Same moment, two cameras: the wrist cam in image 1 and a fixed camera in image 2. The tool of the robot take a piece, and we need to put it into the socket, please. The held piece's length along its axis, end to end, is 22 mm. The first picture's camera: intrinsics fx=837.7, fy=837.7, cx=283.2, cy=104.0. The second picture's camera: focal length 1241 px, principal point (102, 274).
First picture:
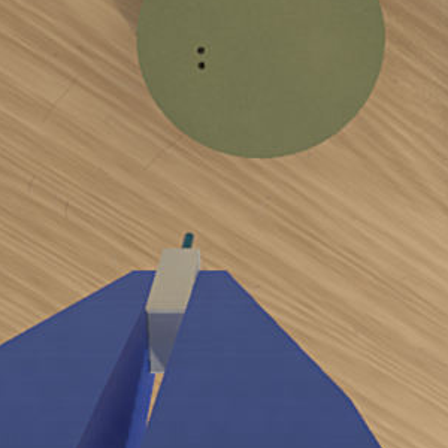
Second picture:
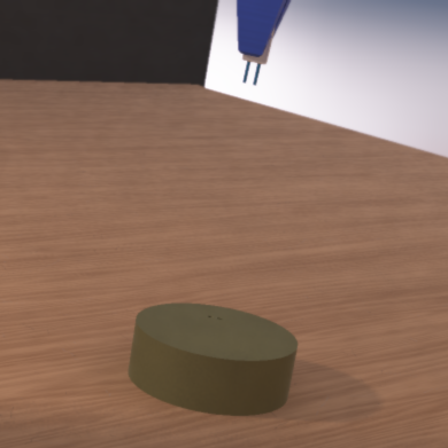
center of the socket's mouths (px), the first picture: (201, 58)
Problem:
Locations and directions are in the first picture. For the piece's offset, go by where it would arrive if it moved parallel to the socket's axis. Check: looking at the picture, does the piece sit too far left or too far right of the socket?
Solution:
Too far right
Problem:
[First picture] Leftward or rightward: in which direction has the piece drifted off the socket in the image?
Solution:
Rightward
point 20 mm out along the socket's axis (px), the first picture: (197, 86)
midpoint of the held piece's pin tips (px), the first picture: (189, 248)
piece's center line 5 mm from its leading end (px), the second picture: (252, 69)
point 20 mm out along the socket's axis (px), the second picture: (223, 263)
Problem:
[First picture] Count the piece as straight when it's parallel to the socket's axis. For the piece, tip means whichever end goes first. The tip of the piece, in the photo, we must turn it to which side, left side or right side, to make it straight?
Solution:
left
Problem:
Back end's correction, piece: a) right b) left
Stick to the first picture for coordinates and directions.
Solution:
a
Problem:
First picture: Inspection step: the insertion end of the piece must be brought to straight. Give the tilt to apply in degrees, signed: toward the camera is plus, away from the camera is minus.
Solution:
2°
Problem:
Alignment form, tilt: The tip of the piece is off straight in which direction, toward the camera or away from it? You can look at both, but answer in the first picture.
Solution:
The tip is off straight by 2° away from the camera.
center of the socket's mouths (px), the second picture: (214, 317)
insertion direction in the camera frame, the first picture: [-0.05, -0.34, 0.94]
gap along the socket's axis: 83.0 mm
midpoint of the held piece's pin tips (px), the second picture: (249, 84)
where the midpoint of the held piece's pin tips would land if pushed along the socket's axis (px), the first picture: (208, 64)
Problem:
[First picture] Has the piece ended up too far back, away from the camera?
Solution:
Yes
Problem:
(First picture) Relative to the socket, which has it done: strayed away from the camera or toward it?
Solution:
away
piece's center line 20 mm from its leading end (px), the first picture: (170, 332)
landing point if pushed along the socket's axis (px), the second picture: (209, 317)
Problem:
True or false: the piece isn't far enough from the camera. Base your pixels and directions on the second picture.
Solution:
True
